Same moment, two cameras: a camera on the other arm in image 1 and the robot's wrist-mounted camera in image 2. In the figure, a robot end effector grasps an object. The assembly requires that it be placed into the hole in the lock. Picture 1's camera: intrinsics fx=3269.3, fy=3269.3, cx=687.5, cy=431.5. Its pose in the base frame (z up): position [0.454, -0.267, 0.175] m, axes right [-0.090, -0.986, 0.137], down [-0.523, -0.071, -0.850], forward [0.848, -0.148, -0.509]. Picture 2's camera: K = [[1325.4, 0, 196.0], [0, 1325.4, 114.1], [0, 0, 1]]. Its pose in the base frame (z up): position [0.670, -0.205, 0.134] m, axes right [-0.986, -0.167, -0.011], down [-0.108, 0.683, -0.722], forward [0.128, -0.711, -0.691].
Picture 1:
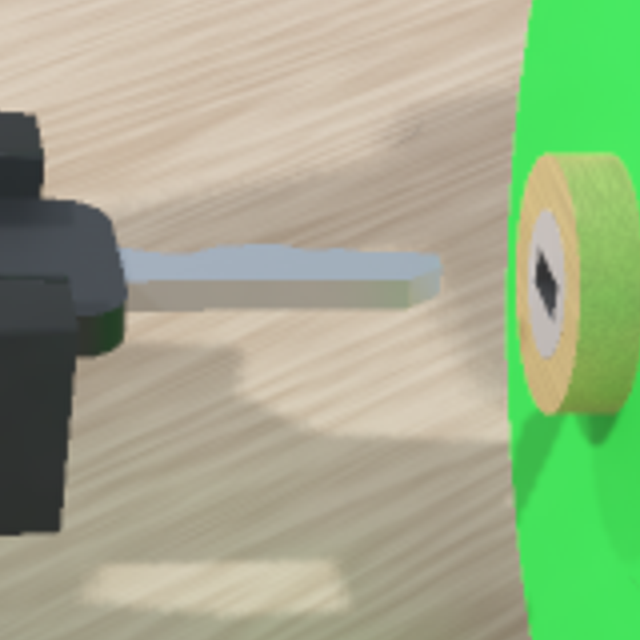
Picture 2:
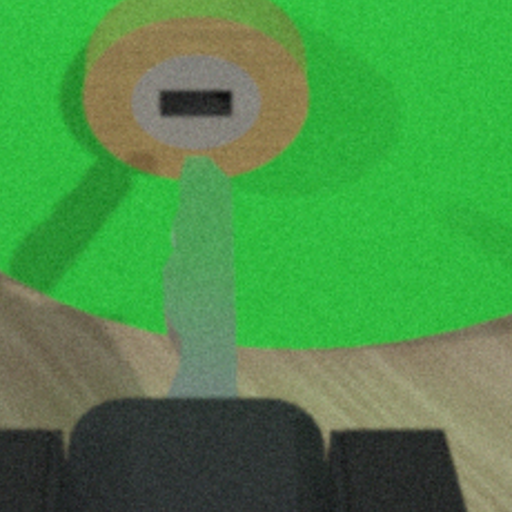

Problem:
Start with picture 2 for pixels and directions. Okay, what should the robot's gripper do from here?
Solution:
Shift the object 0.9 mm away from the viewer. Then slide it straight in.
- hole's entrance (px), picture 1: (546, 284)
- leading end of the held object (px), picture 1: (438, 275)
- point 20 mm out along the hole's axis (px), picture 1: (303, 285)
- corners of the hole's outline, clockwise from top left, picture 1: (539, 245), (558, 286), (553, 324), (534, 282)
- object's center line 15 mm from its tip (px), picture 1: (252, 276)
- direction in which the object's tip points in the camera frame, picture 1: [0.96, -0.02, 0.29]
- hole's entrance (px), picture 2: (196, 103)
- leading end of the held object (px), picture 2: (196, 166)
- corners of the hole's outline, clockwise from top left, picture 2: (158, 90), (233, 89), (232, 116), (159, 117)
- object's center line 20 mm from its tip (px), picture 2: (196, 351)
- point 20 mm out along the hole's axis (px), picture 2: (196, 268)
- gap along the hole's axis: 9.1 mm
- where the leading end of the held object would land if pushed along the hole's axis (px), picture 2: (196, 96)
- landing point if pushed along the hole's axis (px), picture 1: (547, 274)

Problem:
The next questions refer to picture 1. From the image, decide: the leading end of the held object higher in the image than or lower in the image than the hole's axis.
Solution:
higher
